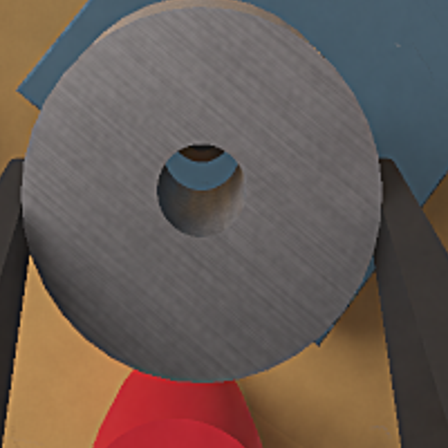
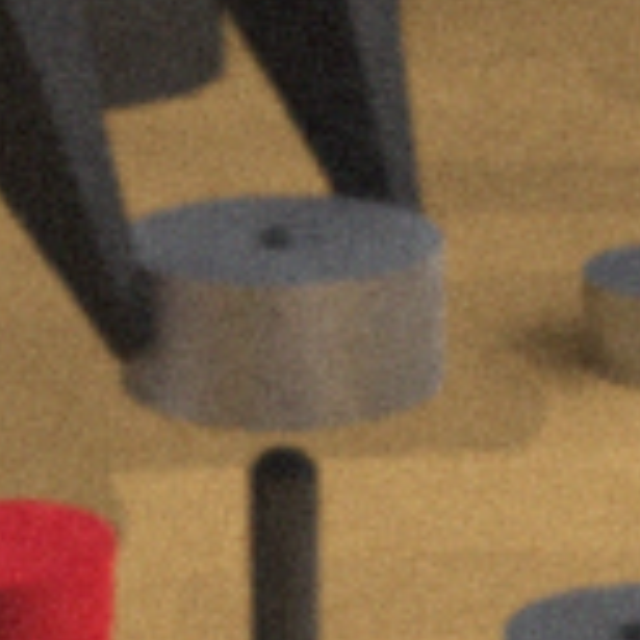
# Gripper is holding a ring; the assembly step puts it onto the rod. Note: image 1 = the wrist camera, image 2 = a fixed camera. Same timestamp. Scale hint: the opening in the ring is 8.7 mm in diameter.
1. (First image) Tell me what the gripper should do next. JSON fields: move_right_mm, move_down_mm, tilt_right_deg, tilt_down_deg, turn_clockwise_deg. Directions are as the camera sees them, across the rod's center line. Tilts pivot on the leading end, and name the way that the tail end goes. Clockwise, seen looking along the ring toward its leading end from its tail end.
{"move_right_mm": 0.0, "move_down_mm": -0.1, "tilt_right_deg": 0, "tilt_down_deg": 0, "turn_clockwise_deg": 0}
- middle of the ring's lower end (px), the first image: [201, 150]
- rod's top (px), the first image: [201, 133]
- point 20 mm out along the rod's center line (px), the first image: [201, 177]
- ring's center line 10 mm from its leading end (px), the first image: [201, 174]
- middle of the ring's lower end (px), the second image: [281, 378]
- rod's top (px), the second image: [283, 452]
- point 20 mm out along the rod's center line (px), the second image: [281, 275]
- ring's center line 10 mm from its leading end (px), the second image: [280, 290]
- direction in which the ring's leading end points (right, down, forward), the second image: [0.01, 0.97, 0.24]
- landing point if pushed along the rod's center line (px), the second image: [282, 451]
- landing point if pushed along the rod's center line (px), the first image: [201, 134]
